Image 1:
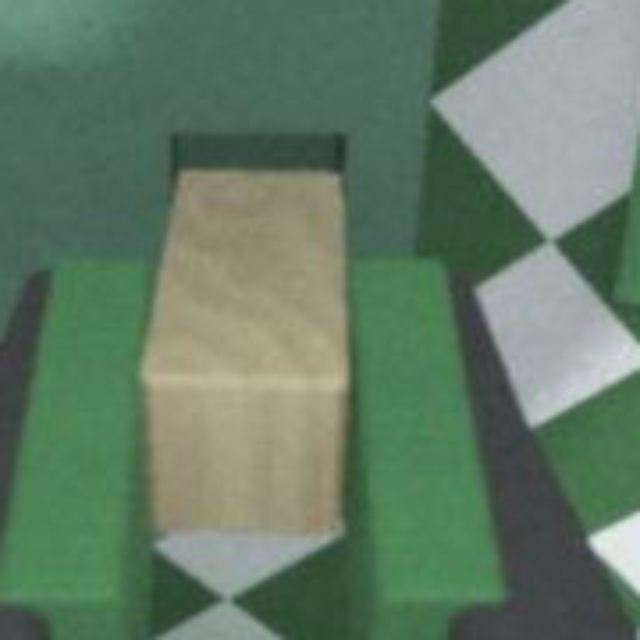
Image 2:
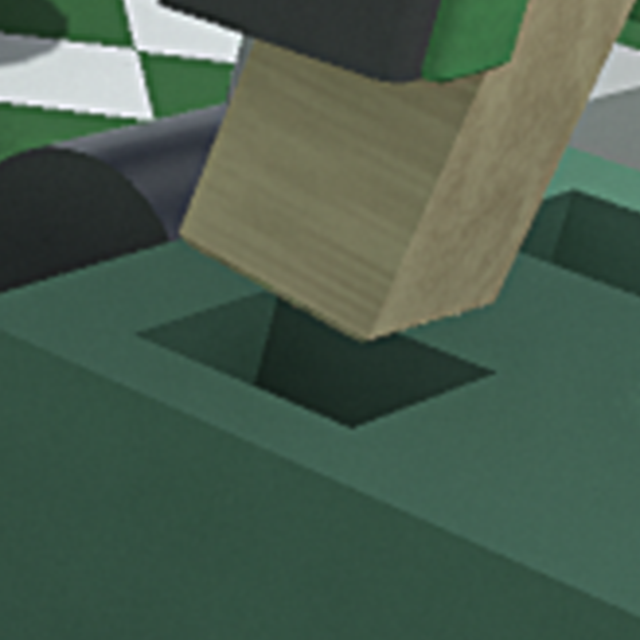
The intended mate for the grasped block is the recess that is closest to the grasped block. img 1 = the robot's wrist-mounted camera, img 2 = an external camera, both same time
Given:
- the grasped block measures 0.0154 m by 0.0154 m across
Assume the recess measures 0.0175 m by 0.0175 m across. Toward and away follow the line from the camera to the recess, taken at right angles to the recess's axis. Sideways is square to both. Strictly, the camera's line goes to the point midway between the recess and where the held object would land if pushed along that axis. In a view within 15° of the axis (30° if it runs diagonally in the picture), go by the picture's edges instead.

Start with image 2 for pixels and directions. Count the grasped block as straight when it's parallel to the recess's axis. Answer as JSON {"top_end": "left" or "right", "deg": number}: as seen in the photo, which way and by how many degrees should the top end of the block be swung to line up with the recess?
{"top_end": "left", "deg": 7}

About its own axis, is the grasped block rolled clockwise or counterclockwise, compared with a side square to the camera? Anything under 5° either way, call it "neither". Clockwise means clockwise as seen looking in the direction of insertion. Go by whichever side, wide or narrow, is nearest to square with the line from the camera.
Clockwise
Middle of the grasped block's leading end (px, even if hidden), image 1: (260, 240)
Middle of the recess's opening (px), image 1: (257, 208)
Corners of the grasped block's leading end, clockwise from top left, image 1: (188, 173), (333, 176), (328, 302), (191, 299)
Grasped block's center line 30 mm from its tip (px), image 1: (247, 415)
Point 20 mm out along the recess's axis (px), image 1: (259, 330)
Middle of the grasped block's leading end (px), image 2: (332, 276)
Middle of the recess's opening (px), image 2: (314, 353)
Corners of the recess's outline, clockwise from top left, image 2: (132, 333), (280, 285), (497, 372), (351, 429)
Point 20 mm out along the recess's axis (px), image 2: (393, 68)
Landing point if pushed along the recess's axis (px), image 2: (311, 353)
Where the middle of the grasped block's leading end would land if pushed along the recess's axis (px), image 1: (260, 208)
